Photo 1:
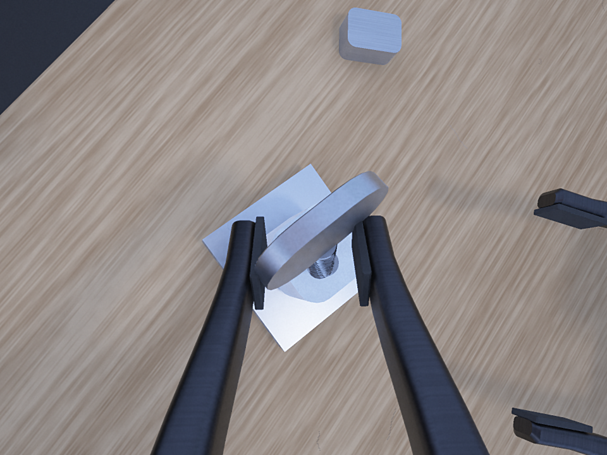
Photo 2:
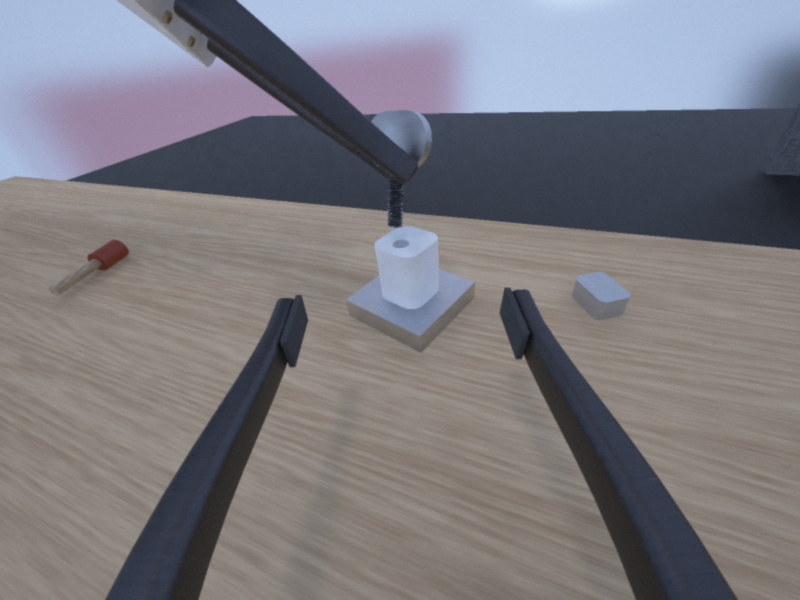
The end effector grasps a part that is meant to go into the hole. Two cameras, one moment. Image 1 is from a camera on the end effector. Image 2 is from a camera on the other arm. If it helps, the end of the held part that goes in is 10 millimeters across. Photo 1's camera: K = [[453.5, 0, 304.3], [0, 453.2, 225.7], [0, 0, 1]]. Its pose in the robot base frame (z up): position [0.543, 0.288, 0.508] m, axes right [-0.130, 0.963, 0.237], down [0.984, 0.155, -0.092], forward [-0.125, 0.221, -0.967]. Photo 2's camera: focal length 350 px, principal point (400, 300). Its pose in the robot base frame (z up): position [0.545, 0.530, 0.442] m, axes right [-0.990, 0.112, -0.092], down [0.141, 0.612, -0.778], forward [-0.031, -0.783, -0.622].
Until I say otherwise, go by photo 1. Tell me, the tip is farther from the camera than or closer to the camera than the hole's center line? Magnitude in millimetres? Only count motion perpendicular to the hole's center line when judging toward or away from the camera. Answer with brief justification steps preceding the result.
Photo 1: tip at (319, 266), hole at (326, 262)
Photo 2: tip at (394, 226), hole at (400, 243)
Let g be the gap along the axis, d the offset away from photo 1's camera, and s the offset downward in photo 1
s ≈ 1.4 mm
In photo 1 it looks -2.4 mm out along the axis: 0.28 g + 0.96 d - 0.01 s = -2.4
In photo 2 it looks 10.7 mm out along the axis: 0.87 g - 0.48 d - 0.11 s = 10.7
Solving: g = 9.6 mm, d = -5.3 mm
Final answer: 5.3 mm closer
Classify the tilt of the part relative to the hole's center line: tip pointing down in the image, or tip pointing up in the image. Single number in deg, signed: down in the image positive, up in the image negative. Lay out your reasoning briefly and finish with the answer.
Tip at (319, 266)
50 mm back along its center line: (322, 229)
If it were straight, that would be at (370, 265)
The difference has a component of 37.9 px up in the image
At about 3.74 px/mm, that's 37.9 / 3.74 = 10.1 mm
Its rear end leans asin(10.1 / 50) = 12° that way, so its tip points down in the image
Final answer: 12
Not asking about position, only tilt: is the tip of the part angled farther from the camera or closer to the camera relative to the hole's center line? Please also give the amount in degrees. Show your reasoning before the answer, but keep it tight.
Tip at (319, 266)
50 mm back along its center line: (322, 229)
If it were straight, that would be at (370, 265)
The difference has a component of 43.2 px closer to the camera
At about 3.55 px/mm, that's 43.2 / 3.55 = 12.2 mm
Its rear end leans asin(12.2 / 50) = 14° that way, so its tip points farther from the camera
Final answer: 14° farther
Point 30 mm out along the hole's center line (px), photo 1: (351, 261)
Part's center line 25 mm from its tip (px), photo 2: (396, 184)
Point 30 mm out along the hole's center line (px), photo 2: (395, 197)
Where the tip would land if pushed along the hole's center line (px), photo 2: (396, 240)
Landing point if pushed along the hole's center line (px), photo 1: (313, 266)
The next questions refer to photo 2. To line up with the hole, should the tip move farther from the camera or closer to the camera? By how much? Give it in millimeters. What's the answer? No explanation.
4.8 mm closer
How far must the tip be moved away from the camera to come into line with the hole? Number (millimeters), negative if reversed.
-4.8
